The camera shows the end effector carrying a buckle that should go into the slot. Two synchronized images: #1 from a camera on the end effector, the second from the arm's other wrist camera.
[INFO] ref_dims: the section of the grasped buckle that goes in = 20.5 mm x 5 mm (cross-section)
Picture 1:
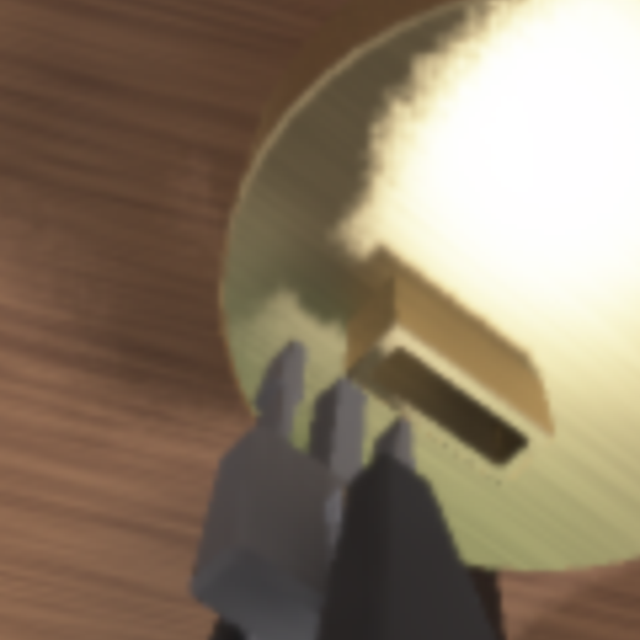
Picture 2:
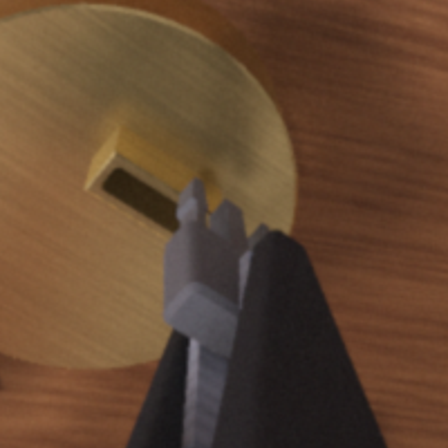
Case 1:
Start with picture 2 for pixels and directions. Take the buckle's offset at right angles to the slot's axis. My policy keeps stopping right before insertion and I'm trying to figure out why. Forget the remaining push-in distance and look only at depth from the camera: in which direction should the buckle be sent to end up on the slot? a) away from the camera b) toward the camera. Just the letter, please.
b
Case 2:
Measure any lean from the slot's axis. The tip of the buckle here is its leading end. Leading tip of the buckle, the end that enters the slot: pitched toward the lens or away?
Away
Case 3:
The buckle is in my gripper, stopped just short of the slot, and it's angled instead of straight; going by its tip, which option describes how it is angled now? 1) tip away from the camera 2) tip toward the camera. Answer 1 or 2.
1
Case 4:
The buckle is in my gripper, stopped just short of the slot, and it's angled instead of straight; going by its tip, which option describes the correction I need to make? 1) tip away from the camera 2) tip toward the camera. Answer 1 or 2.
2
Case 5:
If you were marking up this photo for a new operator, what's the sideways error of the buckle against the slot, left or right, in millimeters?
Right, 13 mm
